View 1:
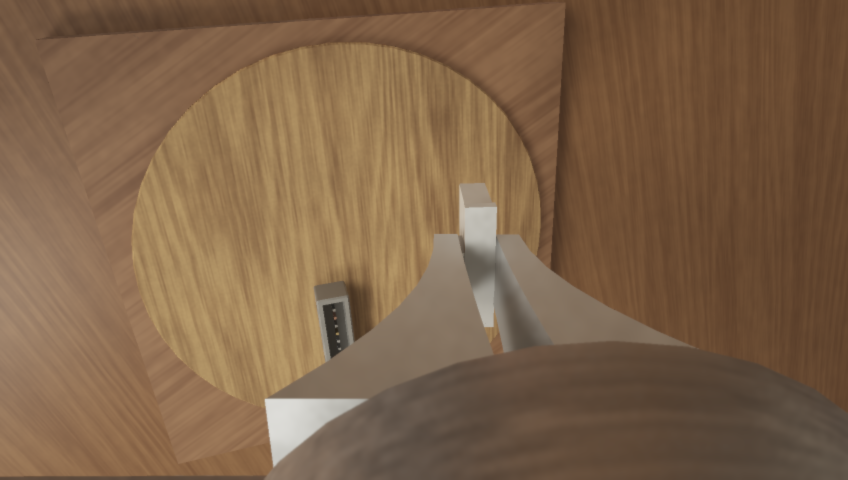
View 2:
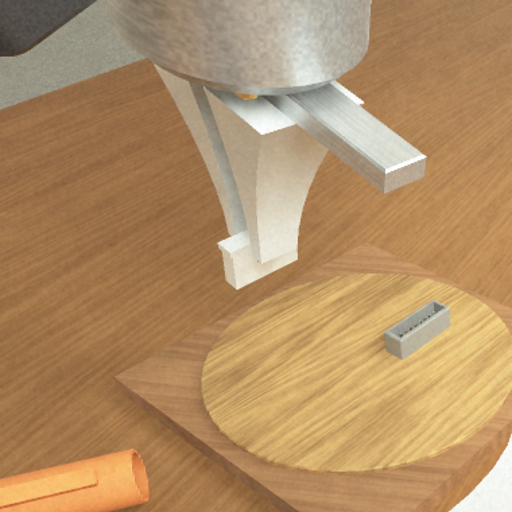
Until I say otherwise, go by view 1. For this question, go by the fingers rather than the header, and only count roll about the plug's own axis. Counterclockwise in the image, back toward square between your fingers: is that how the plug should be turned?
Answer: No
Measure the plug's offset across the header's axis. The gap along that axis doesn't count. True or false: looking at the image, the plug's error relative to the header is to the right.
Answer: True
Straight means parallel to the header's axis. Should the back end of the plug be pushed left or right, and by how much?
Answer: Right, 13°
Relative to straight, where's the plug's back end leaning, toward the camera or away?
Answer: It's leaning toward the camera.
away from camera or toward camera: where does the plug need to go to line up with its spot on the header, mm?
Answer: away from camera, 28.2 mm
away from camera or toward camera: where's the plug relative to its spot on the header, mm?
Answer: toward camera, 28.2 mm
